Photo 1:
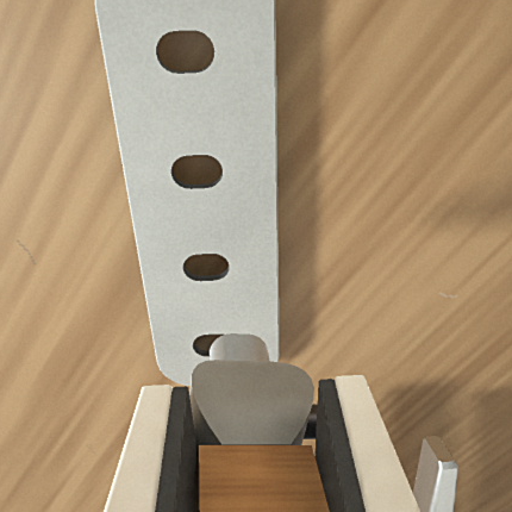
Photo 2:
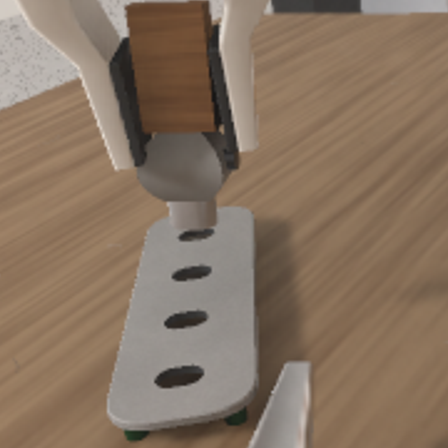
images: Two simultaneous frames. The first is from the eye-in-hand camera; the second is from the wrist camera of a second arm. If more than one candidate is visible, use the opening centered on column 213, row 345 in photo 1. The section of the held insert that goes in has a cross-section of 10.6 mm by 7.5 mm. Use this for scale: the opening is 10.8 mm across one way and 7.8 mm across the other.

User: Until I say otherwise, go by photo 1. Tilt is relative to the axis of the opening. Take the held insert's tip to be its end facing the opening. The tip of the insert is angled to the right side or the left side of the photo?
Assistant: It is angled to the left side.
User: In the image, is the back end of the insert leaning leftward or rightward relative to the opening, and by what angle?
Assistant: Rightward, 5°
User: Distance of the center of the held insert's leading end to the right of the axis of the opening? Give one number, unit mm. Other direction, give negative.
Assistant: 5
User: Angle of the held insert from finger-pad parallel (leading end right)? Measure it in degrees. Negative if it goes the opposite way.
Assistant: -5
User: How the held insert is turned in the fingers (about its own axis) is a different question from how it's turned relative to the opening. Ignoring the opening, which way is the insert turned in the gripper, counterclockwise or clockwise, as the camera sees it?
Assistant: It's turned clockwise in the gripper.
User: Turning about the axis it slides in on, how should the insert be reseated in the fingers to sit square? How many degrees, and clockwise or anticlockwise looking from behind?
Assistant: 11 degrees anticlockwise
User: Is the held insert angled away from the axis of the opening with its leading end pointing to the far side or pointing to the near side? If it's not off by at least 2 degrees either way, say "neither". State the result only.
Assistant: far side
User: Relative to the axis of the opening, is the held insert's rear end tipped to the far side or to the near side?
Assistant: near side
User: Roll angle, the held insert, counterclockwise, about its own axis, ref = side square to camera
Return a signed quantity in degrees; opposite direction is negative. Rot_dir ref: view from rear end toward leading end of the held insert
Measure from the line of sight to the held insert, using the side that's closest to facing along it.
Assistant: -14
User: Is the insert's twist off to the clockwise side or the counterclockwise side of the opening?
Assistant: clockwise
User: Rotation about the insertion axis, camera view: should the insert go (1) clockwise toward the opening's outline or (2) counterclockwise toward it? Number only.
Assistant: 2
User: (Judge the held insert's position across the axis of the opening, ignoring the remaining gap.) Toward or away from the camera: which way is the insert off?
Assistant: Toward the camera
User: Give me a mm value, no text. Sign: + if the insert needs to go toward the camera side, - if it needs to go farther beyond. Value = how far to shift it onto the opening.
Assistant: -24
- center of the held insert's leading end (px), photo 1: (238, 349)
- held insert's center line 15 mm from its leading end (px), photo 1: (247, 420)
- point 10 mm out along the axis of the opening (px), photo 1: (211, 378)
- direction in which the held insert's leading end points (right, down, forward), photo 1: [-0.11, -0.36, 0.93]
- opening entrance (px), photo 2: (179, 376)
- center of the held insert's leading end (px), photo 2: (194, 224)
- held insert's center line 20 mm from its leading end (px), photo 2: (184, 136)
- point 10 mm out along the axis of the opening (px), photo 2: (169, 337)
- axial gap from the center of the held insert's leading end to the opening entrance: 24 mm
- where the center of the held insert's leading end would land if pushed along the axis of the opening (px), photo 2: (215, 316)
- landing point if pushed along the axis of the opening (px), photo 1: (237, 267)
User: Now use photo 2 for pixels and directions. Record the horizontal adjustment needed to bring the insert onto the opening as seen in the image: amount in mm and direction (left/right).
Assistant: 11 mm left
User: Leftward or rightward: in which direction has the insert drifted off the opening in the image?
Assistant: Rightward
